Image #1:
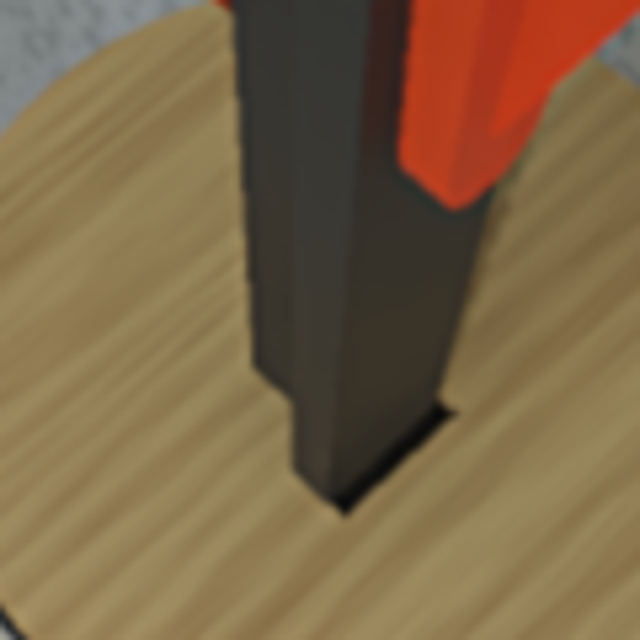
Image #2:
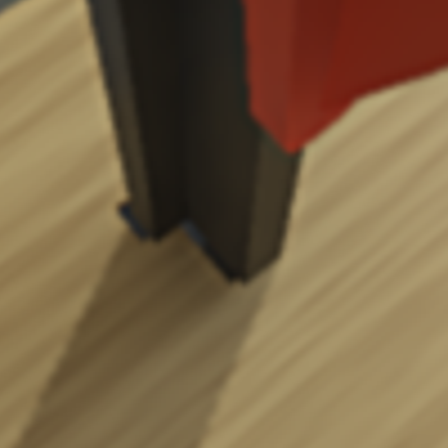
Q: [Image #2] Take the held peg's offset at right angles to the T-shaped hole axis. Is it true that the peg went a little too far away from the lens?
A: No

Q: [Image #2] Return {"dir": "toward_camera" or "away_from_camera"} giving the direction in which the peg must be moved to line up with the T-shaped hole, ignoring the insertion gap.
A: {"dir": "away_from_camera"}

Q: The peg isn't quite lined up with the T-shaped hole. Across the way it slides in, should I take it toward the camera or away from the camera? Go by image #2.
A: away

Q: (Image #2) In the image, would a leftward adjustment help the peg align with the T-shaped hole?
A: Yes

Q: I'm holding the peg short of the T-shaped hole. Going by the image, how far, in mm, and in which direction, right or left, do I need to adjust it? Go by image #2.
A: 2 mm, left

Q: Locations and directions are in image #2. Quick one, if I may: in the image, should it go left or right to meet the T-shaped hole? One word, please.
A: left
